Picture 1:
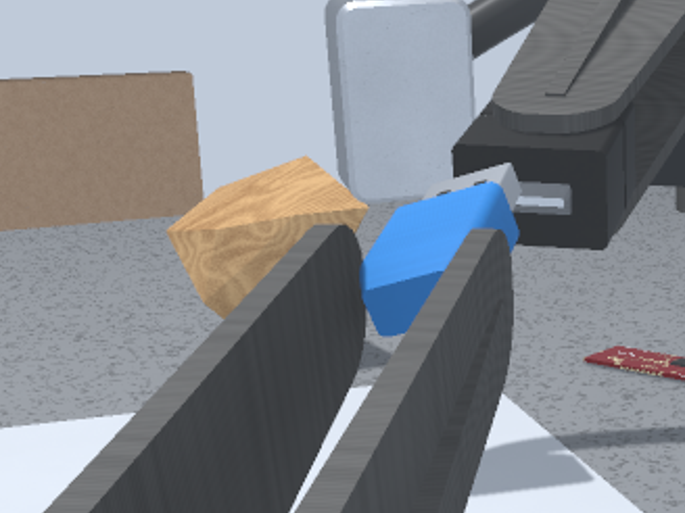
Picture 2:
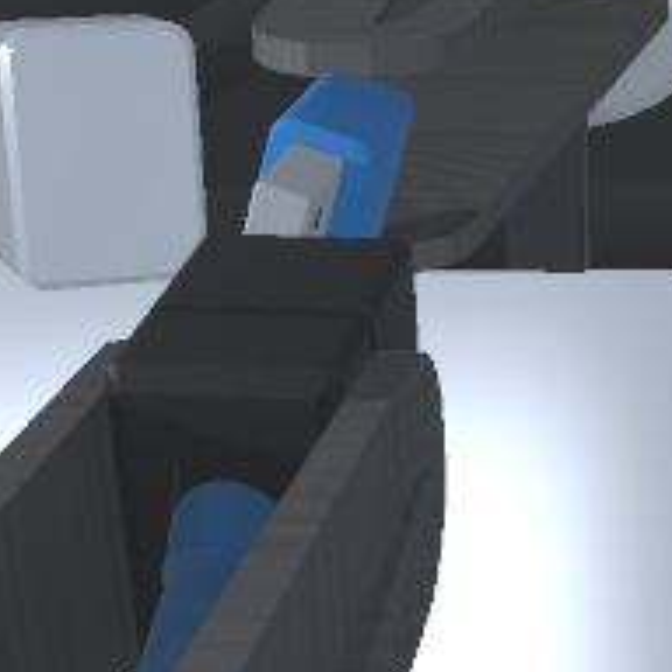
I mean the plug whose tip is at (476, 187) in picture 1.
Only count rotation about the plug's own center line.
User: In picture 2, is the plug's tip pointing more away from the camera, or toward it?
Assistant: toward

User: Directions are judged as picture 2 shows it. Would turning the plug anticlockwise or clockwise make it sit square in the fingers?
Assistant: anticlockwise
